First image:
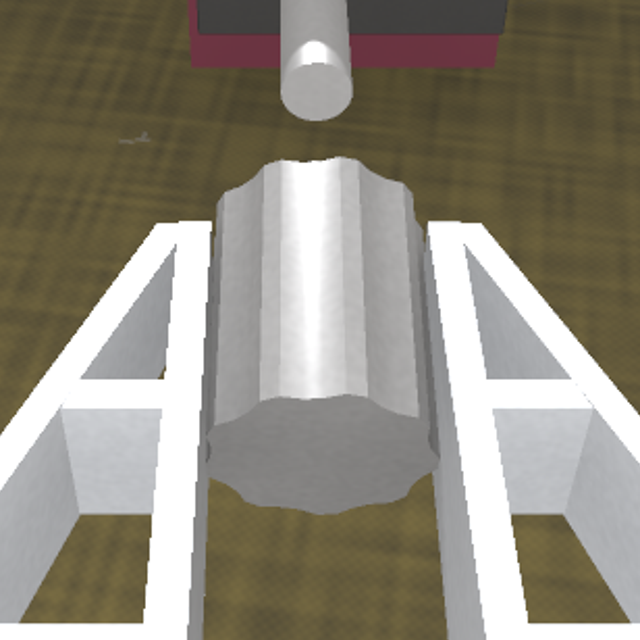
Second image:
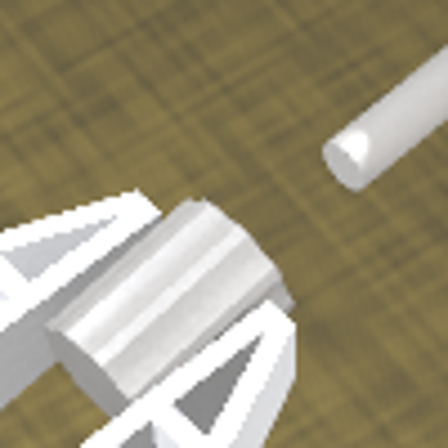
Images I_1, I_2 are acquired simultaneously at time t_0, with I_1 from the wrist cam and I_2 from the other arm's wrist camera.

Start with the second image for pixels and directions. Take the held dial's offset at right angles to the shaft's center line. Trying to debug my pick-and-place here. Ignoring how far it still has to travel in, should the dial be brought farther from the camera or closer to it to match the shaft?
Closer
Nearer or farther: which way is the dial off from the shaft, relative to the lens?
Farther
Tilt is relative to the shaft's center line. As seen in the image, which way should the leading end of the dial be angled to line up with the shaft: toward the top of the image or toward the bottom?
bottom
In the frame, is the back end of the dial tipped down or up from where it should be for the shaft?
down
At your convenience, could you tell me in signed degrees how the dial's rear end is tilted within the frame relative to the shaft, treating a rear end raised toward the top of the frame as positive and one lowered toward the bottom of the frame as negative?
-3°
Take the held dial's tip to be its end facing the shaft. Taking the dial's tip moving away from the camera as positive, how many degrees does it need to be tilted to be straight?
6°
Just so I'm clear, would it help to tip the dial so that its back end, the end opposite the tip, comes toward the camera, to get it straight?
Yes
